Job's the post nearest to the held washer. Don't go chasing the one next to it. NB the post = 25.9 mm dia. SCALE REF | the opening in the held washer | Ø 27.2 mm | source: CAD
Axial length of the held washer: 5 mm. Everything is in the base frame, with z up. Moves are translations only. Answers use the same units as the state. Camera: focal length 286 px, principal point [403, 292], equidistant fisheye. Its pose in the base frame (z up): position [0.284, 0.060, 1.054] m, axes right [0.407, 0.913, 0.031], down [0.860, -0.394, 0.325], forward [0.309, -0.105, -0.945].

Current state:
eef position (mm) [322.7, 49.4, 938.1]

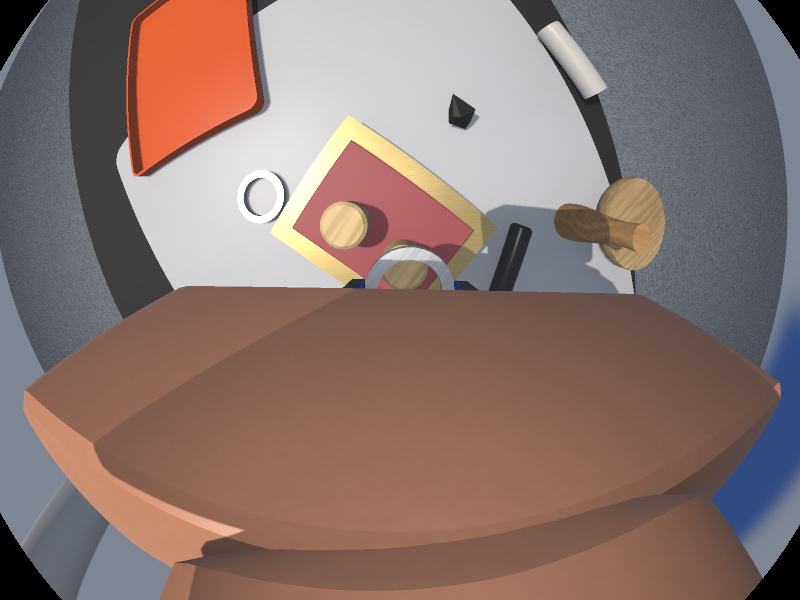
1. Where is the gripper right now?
[322.7, 49.4, 938.1]

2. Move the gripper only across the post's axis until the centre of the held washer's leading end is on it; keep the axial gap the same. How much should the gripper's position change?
[-1.0, -0.9, 0.0]
